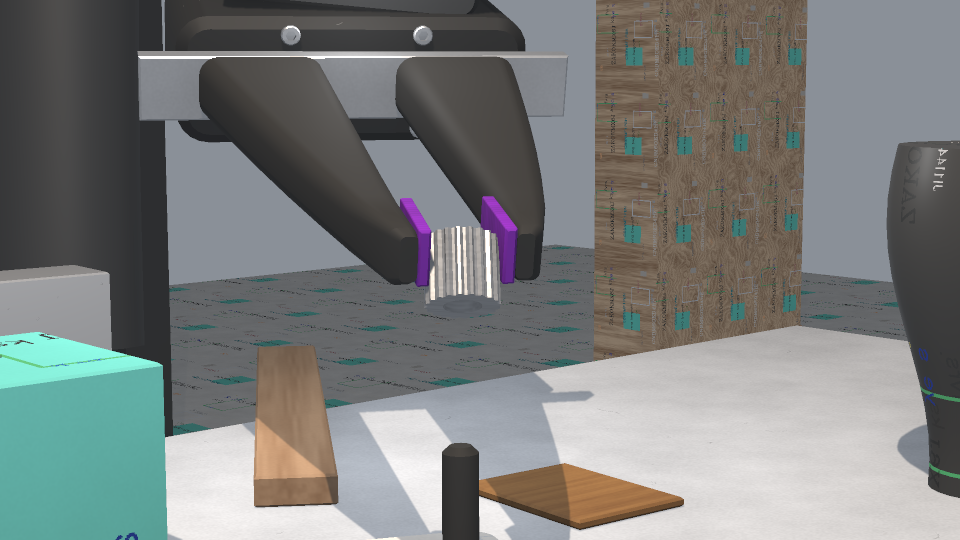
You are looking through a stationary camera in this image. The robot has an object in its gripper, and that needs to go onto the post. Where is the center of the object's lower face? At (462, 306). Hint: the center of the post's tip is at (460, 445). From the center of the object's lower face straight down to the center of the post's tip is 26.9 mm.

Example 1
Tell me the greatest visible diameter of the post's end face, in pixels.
23
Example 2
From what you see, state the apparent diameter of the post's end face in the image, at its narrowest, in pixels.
5
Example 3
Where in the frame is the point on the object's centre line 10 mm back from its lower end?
(461, 255)
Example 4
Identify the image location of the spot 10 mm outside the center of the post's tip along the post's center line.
(460, 393)
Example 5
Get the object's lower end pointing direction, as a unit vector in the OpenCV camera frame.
[0.03, 0.94, -0.34]
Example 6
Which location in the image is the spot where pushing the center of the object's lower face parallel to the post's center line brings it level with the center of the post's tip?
(463, 448)
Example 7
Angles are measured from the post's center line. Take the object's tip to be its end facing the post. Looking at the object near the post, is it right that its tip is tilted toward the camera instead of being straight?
Yes
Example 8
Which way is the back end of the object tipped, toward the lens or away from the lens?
Away from the lens
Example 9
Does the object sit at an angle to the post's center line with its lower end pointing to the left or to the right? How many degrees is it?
1 deg right
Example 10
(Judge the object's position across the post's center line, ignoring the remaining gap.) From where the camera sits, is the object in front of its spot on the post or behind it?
in front
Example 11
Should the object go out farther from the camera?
Yes
